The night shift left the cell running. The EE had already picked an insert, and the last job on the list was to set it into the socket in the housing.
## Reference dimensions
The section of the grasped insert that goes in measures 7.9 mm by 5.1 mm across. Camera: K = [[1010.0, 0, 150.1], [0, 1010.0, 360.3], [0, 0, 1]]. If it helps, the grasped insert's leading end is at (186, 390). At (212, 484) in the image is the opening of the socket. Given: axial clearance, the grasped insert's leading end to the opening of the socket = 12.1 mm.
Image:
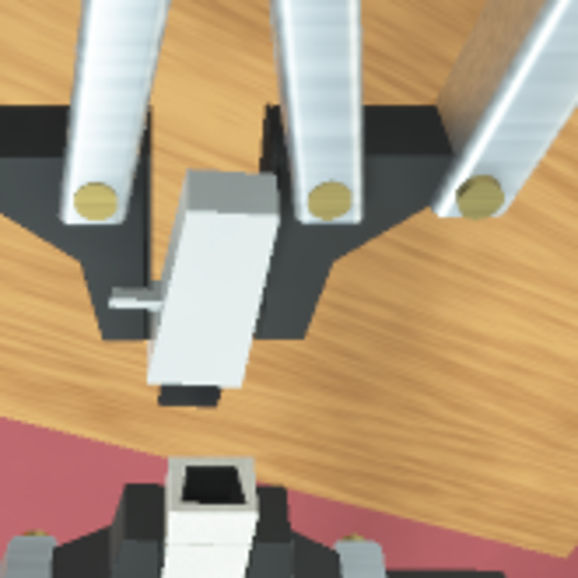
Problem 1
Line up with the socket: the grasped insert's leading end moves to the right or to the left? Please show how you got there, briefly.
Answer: Tip at (186, 390), socket at (212, 484)
Gap along the axis ≈ 12.1 mm
Pushed straight in, it lands at (181, 442)
Its miss has a component of 36.2 px to the left
Scale that way ≈ 7.21 px/mm
Offset = 36.2 / 7.21 = 5.0 mm
Answer: Right

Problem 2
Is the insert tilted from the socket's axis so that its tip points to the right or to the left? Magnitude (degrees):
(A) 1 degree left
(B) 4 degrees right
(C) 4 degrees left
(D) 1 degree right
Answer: C

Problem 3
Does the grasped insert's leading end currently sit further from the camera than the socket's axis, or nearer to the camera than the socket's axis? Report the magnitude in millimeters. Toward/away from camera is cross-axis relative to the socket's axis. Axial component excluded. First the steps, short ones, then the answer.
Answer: Tip at (186, 390), socket at (212, 484)
Gap along the axis ≈ 12.1 mm
Pushed straight in, it lands at (181, 442)
Its miss has a component of 38.0 px further from the camera
Scale that way ≈ 6.06 px/mm
Offset = 38.0 / 6.06 = 6.3 mm
Answer: Further, 6.3 mm

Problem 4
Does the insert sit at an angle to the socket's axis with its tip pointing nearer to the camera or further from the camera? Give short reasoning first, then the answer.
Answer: Tip at (186, 390)
30 mm back along its center line: (218, 251)
If it were straight, that would be at (203, 224)
The difference has a component of 23.3 px nearer to the camera
At about 6.54 px/mm, that's 23.3 / 6.54 = 3.6 mm
Its back end leans asin(3.6 / 30) = 7° that way, so its tip points further from the camera
Answer: Further

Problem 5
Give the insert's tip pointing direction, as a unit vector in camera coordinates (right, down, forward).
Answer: [-0.08, 0.52, 0.85]
